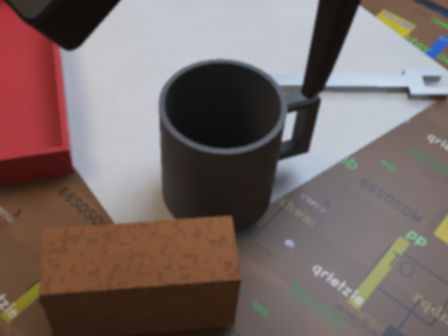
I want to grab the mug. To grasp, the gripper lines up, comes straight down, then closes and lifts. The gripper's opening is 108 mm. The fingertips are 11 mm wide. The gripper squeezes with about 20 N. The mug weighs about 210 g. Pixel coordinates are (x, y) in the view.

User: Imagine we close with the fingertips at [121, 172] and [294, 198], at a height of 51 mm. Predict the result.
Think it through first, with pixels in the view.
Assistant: Way in: clear.
The fingers overlap it by 37 mm from their tips.
They only catch its edge, so the first finger pushes it aside.
Answer: A finger catches its edge, and pushes it aside.
